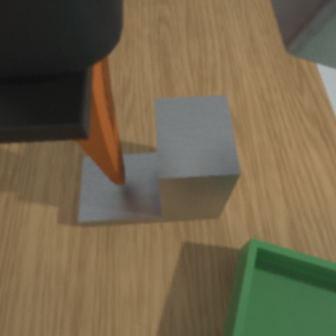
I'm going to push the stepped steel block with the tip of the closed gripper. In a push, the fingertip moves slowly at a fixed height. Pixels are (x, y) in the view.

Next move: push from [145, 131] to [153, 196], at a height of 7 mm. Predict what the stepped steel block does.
It slides, and turns counterclockwise by about 35° (seen from above).
